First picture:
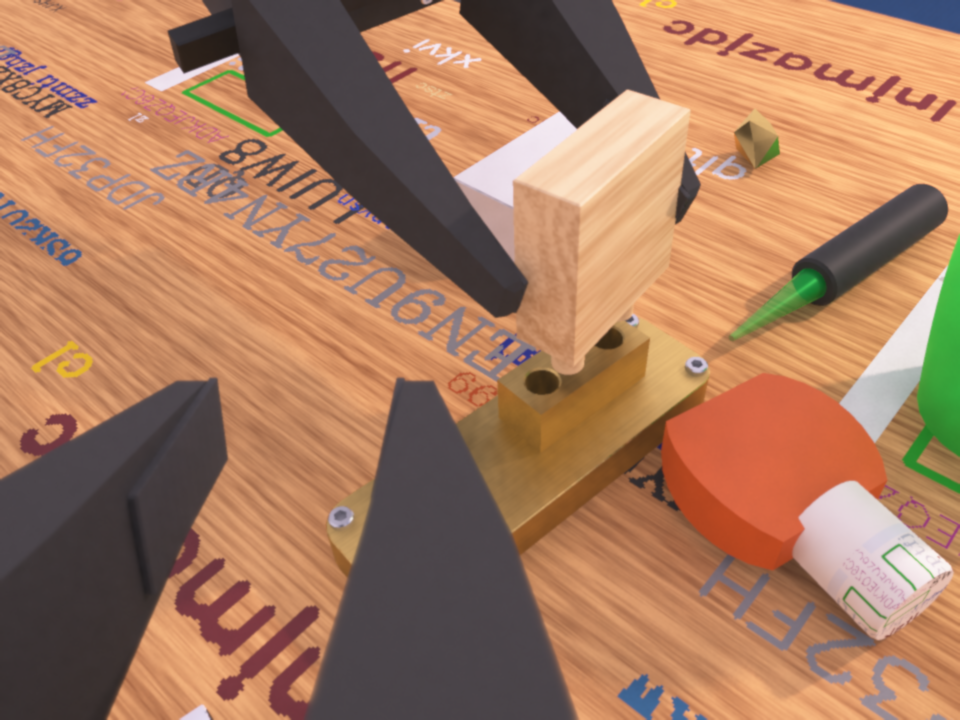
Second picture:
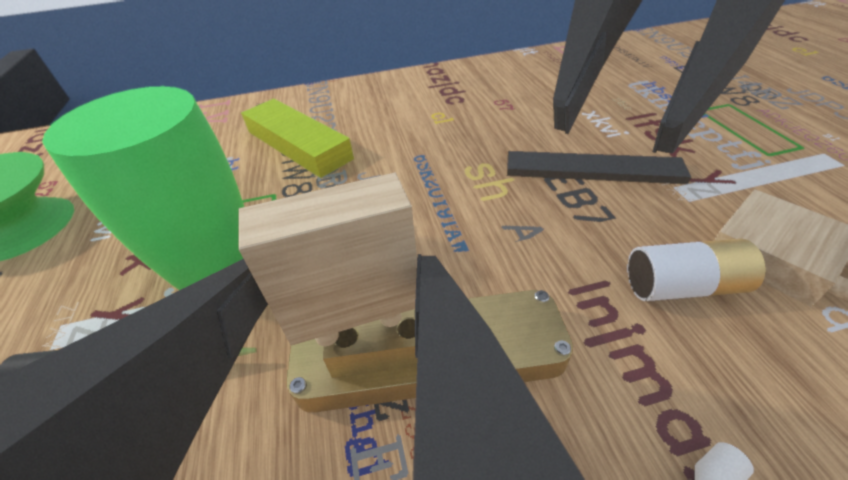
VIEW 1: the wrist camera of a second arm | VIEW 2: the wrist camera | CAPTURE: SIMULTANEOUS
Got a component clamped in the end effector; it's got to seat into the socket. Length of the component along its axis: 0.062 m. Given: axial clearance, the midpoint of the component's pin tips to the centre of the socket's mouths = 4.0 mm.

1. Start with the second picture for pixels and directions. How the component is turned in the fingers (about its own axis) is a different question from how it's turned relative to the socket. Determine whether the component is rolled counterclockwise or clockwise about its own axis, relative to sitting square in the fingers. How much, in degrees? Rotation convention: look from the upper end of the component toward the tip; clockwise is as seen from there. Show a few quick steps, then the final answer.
Across its tip, its midline runs from (316, 340) to (400, 315)
Square in the fingers, that would run from (317, 328) to (402, 326)
So it's rolled about 18° counterclockwise
Answer: 18° counterclockwise

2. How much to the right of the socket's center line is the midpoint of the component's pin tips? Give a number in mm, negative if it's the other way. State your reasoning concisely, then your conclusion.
Tip at (359, 327), socket at (377, 331)
Gap along the axis ≈ 4.0 mm
Pushed straight in, it lands at (361, 333)
Its miss has a component of 15.9 px left
Scale that way ≈ 2.56 px/mm
Offset = 15.9 / 2.56 = 6.2 mm
Answer: -6.2

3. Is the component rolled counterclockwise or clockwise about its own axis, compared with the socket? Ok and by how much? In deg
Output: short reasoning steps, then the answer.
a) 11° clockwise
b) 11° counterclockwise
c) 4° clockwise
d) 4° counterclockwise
Across its tip, its midline runs from (316, 340) to (400, 315)
Matched to the socket, that would run from (316, 333) to (402, 322)
So it's rolled about 11° counterclockwise
Answer: b
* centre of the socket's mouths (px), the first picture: (575, 358)
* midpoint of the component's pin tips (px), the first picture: (593, 337)
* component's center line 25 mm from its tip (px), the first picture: (597, 267)
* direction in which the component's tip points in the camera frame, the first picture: [0.05, 0.70, 0.71]
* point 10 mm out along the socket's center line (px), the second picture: (373, 317)
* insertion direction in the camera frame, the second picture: [0.06, 0.70, 0.71]
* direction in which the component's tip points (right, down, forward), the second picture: [0.05, 0.70, 0.71]
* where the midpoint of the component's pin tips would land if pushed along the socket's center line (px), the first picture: (592, 348)
